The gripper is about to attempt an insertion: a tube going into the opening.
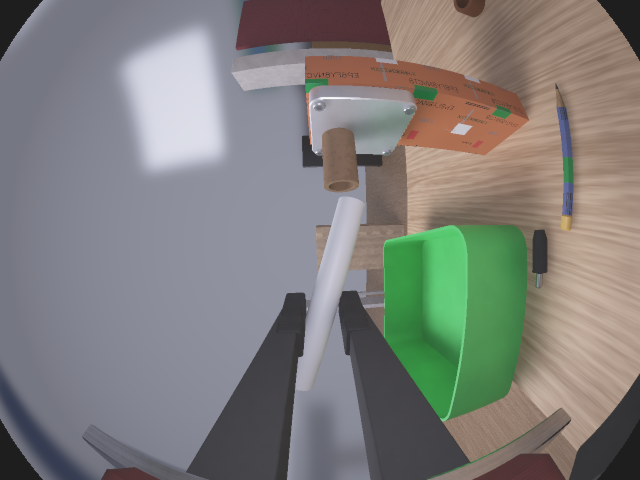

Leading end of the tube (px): (351, 202)
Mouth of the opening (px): (341, 186)
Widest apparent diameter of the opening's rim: 25 px
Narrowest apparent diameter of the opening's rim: 9 px
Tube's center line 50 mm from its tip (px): (326, 294)
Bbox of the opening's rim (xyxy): [329, 181, 353, 190]
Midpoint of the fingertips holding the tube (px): (322, 303)
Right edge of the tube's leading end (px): (364, 205)
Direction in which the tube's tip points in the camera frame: [0.27, -0.95, 0.13]
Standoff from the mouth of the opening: 13.3 mm
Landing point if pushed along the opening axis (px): (350, 179)

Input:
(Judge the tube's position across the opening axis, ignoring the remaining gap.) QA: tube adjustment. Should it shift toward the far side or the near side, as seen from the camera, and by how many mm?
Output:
Far side, 10.7 mm

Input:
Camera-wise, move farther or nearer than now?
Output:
Farther

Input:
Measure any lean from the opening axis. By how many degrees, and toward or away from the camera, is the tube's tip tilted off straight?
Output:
2.6 degrees, away from the camera.

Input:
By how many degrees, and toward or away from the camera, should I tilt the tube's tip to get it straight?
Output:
2.6 degrees, toward the camera.

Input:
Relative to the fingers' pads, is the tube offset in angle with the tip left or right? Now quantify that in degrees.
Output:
Right, 17.7°

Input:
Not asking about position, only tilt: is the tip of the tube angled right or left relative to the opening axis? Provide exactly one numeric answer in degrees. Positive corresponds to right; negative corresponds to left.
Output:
+17.5

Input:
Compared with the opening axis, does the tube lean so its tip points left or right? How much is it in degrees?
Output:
Right, 17.5°
